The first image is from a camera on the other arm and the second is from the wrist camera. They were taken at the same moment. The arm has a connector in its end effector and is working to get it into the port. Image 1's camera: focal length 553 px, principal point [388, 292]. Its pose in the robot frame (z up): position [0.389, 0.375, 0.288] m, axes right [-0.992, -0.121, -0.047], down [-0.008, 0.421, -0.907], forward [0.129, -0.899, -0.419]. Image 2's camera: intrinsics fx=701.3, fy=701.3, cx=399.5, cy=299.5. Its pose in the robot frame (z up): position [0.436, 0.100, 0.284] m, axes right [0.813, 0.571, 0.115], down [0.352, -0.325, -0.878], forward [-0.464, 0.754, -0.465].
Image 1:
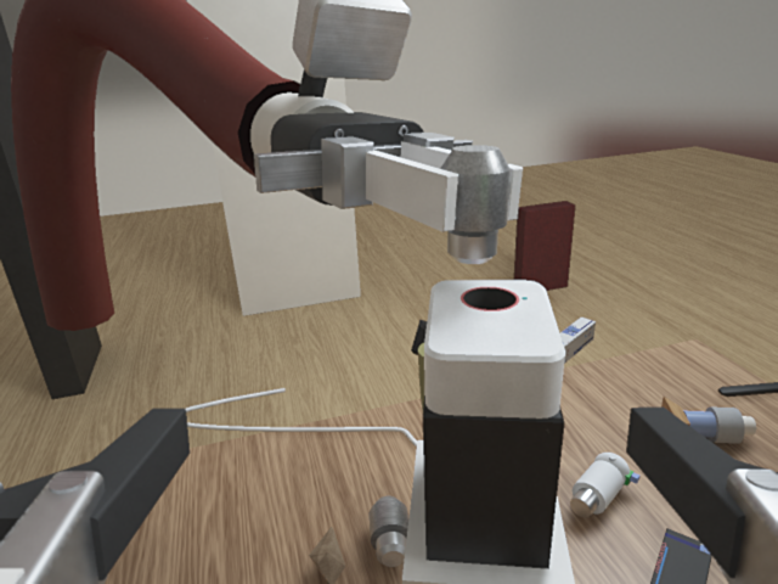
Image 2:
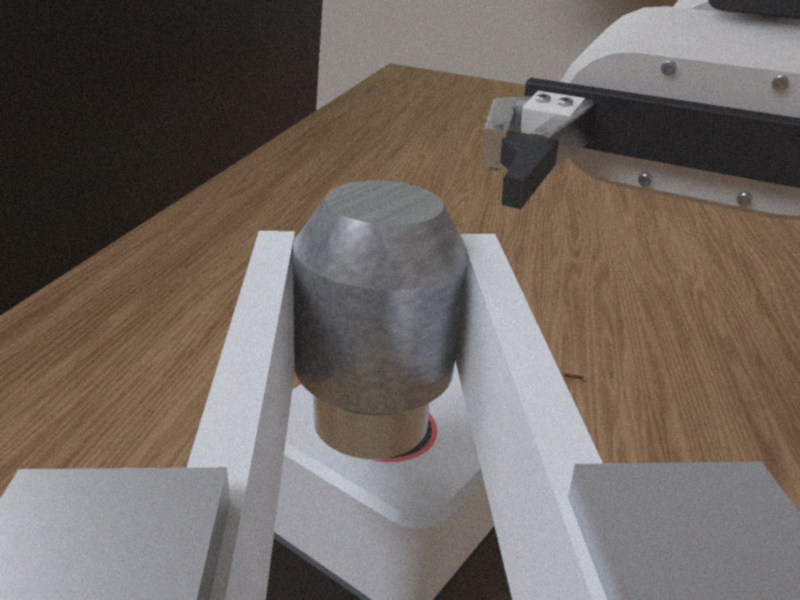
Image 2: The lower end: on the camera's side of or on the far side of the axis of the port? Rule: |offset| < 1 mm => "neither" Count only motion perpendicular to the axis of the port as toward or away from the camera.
camera's side

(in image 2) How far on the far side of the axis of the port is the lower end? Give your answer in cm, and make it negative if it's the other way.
-1.54

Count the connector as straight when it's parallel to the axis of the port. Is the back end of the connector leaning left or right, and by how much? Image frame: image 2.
Left, 2°

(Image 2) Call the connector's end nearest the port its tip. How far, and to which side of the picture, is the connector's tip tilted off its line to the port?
2° to the right

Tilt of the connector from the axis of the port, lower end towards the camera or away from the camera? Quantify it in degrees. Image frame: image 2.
2° away

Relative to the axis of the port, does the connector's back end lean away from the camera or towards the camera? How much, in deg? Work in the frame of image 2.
2° towards
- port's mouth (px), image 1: [489, 298]
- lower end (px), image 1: [471, 258]
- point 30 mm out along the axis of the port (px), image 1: [492, 218]
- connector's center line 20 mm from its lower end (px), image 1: [473, 206]
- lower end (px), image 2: [369, 432]
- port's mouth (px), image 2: [382, 424]
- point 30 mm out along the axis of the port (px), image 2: [400, 285]
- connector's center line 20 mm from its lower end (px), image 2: [376, 330]
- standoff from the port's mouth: 1.00 cm
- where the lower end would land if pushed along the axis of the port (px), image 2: [364, 478]
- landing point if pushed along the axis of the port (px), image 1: [471, 282]
